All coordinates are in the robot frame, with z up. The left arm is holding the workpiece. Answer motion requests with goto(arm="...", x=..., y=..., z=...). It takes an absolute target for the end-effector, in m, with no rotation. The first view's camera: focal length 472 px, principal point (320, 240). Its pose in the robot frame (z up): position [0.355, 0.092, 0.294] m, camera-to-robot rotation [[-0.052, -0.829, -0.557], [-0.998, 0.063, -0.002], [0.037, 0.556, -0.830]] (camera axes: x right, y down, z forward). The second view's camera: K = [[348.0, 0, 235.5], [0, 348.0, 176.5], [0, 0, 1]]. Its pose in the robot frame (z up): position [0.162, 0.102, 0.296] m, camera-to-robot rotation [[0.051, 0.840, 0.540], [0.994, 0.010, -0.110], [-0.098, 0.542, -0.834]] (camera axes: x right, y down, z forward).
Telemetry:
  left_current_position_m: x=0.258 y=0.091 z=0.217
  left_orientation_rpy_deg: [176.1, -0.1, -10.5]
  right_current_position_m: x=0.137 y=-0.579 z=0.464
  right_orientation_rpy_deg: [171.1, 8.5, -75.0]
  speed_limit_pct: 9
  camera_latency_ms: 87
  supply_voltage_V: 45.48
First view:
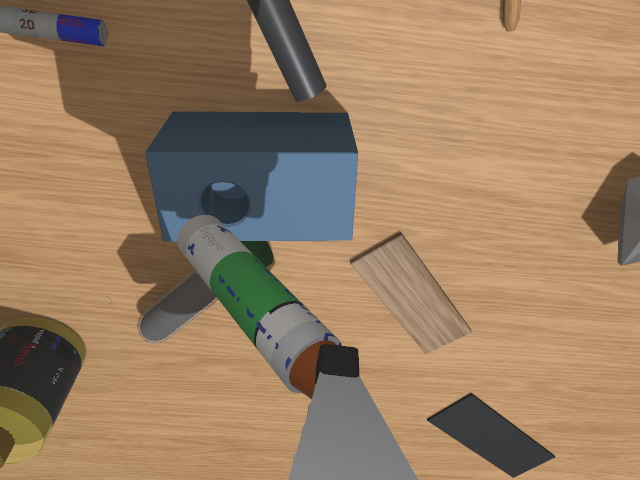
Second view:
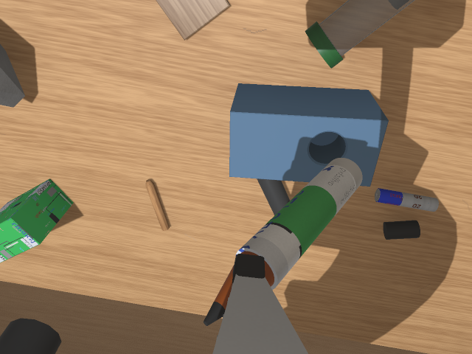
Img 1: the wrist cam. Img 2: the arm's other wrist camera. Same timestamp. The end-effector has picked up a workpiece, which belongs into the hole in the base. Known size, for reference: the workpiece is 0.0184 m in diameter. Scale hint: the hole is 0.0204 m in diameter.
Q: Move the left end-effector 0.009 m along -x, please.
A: goto(arm="left", x=0.249, y=0.091, z=0.217)
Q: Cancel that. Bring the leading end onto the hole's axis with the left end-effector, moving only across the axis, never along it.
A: goto(arm="left", x=0.257, y=0.085, z=0.217)
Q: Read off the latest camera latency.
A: 87 ms
